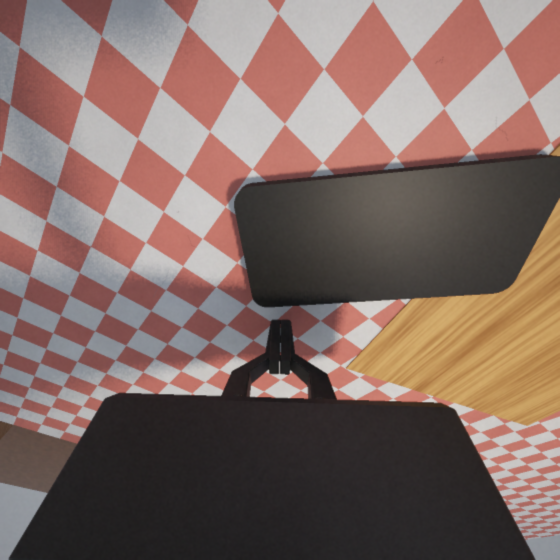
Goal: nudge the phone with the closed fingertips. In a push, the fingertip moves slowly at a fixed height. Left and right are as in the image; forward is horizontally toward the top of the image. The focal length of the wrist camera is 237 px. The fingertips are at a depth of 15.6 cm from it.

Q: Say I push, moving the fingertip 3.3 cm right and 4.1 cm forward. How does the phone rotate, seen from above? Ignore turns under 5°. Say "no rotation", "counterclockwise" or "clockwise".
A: clockwise
